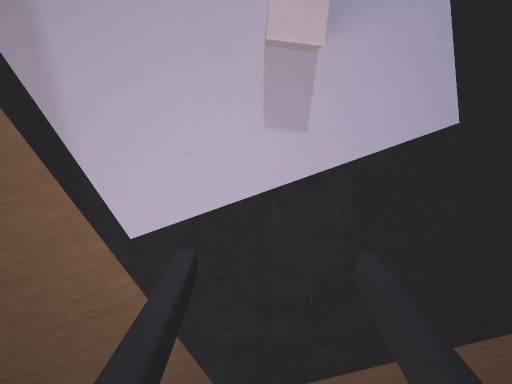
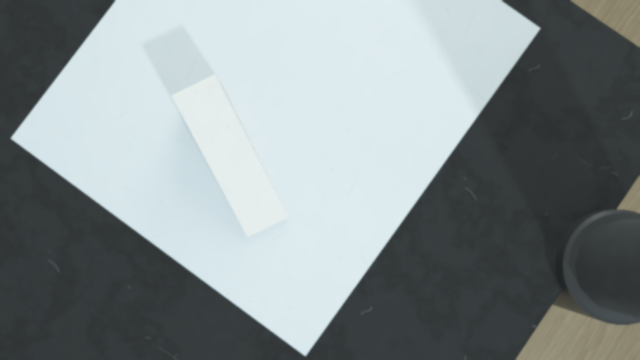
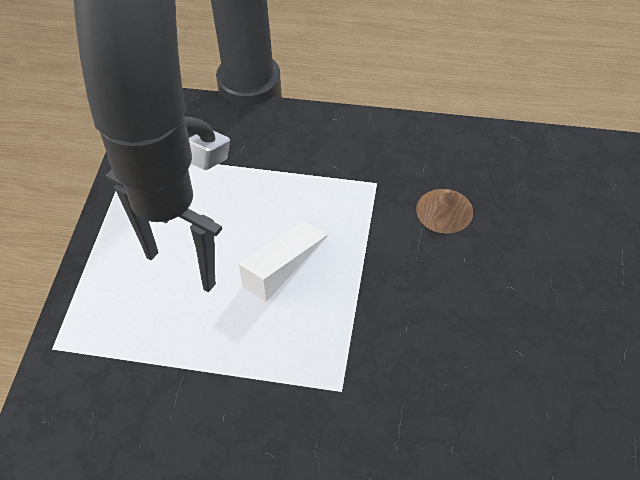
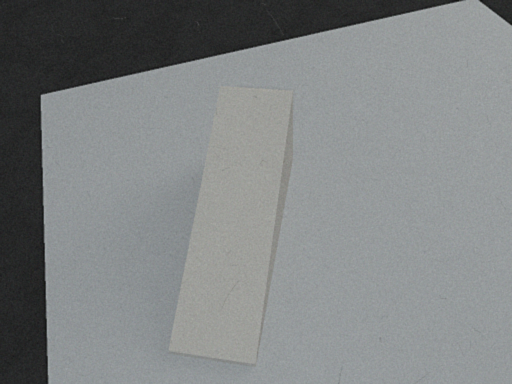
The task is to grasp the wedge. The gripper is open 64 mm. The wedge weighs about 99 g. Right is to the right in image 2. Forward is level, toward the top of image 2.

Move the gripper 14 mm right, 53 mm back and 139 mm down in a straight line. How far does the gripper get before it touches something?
All the way
